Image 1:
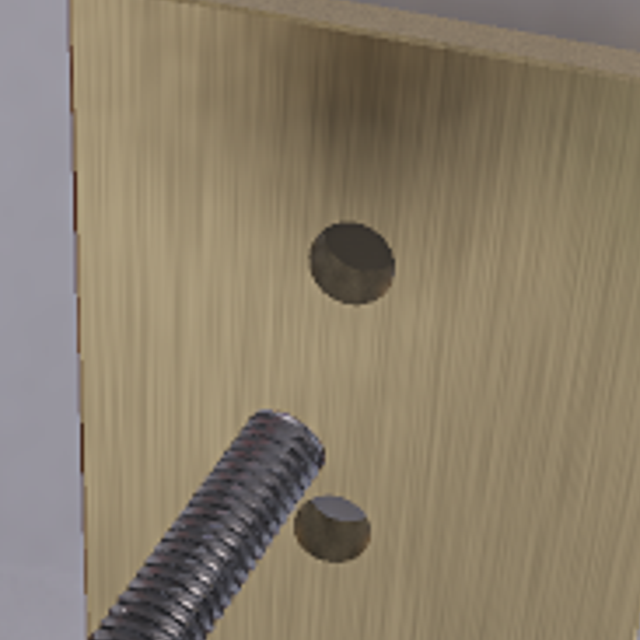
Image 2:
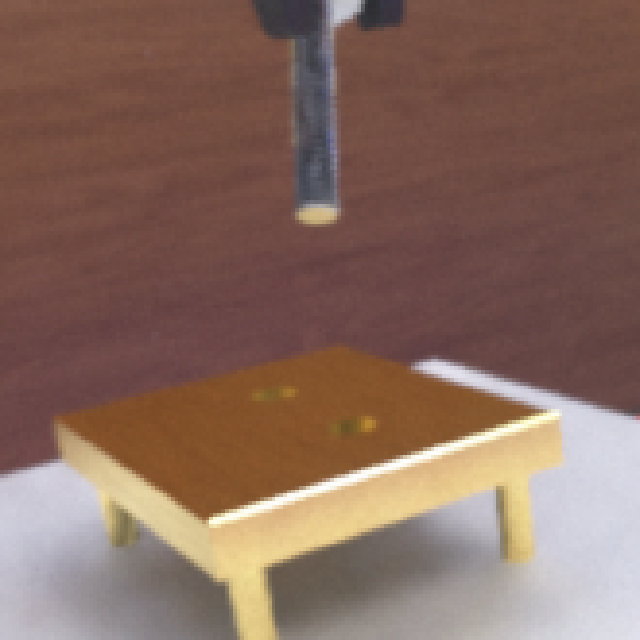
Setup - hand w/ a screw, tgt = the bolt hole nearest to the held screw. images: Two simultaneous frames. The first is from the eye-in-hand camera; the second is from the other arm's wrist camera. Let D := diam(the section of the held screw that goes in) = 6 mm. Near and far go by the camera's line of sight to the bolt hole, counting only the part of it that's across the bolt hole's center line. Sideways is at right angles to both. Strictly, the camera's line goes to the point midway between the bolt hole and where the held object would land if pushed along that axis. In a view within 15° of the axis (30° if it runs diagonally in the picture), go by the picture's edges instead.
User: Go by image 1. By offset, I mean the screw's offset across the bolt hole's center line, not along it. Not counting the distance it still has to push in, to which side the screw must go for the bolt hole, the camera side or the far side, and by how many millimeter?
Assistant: To the camera side, 1 mm.
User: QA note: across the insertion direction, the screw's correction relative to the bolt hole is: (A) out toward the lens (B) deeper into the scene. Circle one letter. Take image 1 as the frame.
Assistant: A
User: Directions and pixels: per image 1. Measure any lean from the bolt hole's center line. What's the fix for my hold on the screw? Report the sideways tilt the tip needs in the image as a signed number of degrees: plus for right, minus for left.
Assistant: -11.0°
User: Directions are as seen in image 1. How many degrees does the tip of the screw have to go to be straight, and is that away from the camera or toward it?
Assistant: 27.1°, away from the camera
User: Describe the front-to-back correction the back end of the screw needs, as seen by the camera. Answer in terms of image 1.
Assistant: Leaning toward the camera
